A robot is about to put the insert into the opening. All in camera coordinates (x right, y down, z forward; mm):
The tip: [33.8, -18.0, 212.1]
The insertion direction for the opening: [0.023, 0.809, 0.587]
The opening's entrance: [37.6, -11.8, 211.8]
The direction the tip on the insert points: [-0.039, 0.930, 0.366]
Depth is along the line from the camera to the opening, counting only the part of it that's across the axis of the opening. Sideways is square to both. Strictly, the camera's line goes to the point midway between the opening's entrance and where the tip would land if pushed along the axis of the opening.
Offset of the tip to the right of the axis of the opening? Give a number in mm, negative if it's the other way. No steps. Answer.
-4.4
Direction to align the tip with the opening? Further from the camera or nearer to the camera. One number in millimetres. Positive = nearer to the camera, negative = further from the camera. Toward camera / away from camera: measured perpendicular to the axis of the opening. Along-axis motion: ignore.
3.1
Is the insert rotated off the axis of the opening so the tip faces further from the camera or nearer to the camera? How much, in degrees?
Nearer, 14.9°
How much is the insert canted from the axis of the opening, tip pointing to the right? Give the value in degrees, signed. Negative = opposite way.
-0.8
